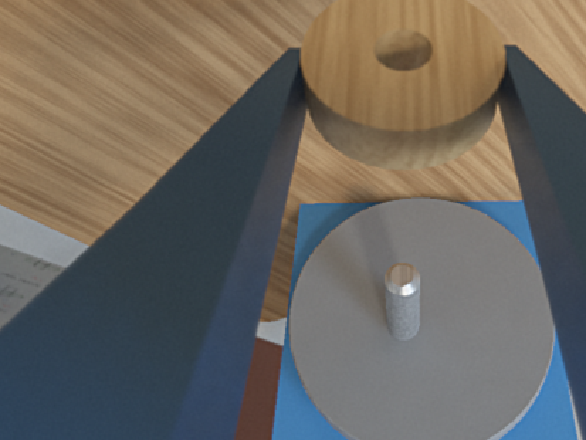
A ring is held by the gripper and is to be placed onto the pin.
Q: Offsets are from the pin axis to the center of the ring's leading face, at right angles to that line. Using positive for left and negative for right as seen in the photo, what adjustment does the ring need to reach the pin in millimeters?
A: +1 mm
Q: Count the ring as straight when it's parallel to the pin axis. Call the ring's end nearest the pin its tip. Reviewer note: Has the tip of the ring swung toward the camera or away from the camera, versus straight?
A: The tip has swung 2° away from the camera.
